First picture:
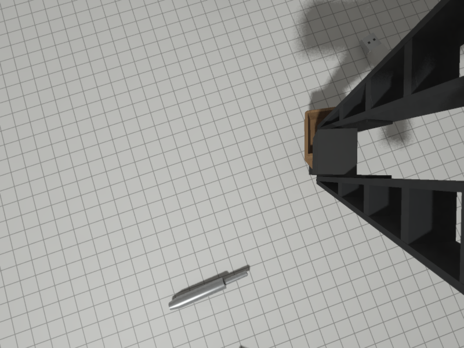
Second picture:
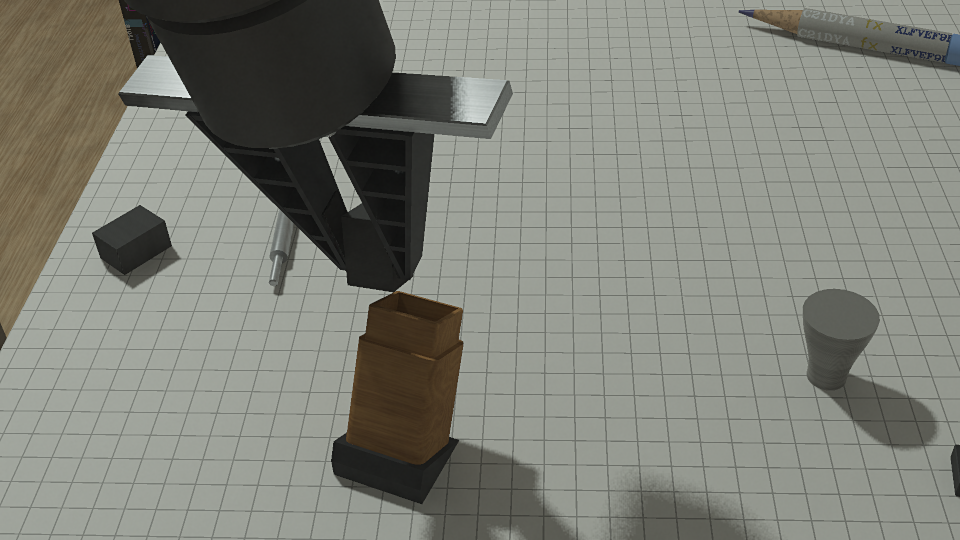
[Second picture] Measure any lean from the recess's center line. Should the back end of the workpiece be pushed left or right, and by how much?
Right, 11°
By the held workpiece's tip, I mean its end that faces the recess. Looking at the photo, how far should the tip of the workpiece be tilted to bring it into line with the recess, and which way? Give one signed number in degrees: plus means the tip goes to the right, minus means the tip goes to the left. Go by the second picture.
-11°
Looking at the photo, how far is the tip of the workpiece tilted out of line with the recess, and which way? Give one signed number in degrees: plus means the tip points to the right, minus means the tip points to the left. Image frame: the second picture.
11°
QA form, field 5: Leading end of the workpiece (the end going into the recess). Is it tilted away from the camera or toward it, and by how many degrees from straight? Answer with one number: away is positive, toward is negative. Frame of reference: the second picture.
7°
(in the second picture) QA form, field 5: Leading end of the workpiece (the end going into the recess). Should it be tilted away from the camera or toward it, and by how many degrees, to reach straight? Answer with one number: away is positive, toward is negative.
-7°
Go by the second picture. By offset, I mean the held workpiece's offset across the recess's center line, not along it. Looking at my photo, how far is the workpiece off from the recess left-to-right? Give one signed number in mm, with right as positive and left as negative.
-14 mm
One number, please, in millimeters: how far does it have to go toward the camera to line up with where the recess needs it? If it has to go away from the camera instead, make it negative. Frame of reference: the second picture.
+6 mm
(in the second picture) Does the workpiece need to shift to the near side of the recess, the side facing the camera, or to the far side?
near
